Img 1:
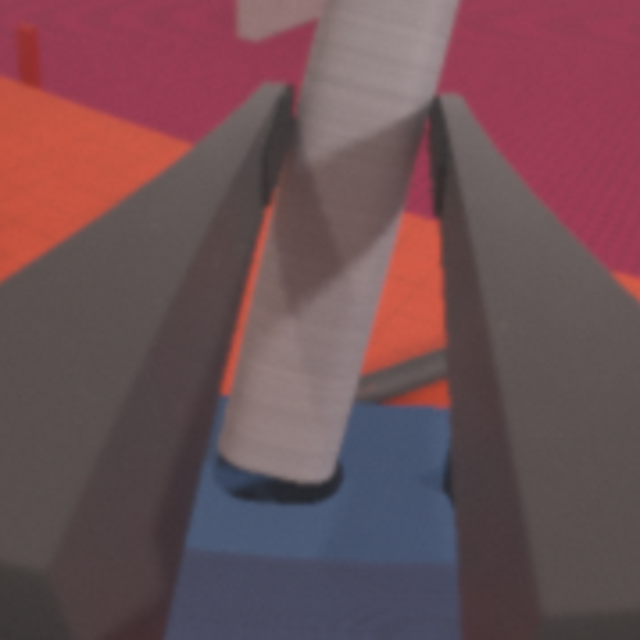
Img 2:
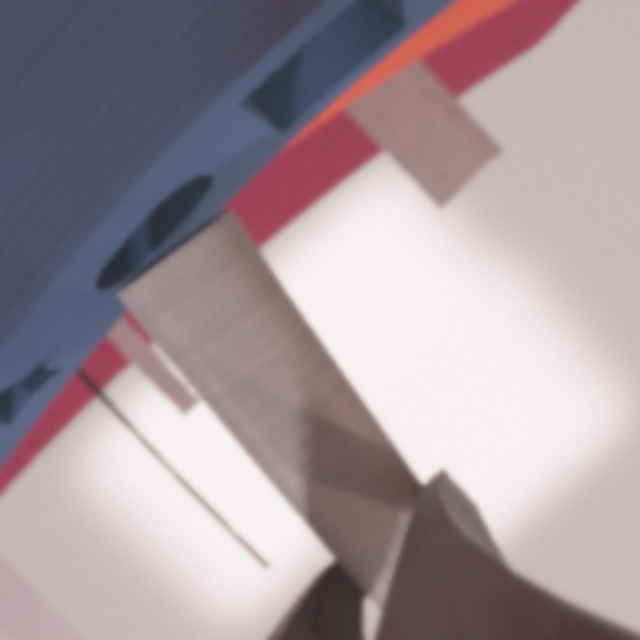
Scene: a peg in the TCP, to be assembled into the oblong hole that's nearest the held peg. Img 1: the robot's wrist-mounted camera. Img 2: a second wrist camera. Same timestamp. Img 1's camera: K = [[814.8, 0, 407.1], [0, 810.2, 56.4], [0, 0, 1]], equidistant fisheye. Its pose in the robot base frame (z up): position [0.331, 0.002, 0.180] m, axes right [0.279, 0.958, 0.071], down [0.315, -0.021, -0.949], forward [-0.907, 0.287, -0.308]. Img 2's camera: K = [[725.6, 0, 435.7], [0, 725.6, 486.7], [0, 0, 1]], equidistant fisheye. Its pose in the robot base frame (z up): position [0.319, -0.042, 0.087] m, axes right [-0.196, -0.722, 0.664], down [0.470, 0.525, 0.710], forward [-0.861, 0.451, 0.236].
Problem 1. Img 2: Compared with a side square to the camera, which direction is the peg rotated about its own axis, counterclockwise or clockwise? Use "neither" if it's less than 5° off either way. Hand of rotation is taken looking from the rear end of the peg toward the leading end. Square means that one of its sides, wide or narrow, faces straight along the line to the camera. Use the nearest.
counterclockwise
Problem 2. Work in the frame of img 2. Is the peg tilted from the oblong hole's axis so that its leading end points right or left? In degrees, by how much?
6° right
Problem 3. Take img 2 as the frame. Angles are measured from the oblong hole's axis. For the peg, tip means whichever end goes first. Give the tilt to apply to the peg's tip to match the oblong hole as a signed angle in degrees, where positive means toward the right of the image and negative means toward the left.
-6°
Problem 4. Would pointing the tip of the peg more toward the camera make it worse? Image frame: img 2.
Yes
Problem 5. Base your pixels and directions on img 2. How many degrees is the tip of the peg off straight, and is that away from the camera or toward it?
19°, toward the camera
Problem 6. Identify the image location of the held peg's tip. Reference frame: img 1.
[275, 457]
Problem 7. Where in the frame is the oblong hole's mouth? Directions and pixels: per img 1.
[278, 472]
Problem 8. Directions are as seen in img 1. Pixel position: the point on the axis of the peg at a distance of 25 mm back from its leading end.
[302, 350]
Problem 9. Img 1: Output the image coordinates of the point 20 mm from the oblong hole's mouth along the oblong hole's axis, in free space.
[276, 403]
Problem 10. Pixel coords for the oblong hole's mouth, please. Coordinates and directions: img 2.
[153, 233]
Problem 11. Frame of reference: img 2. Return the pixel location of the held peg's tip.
[172, 249]
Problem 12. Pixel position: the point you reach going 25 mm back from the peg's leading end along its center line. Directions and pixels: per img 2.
[257, 364]
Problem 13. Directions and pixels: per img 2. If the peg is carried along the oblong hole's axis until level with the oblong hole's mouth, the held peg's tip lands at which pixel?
[155, 231]
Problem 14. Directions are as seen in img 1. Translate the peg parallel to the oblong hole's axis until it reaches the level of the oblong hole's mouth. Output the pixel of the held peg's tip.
[276, 472]
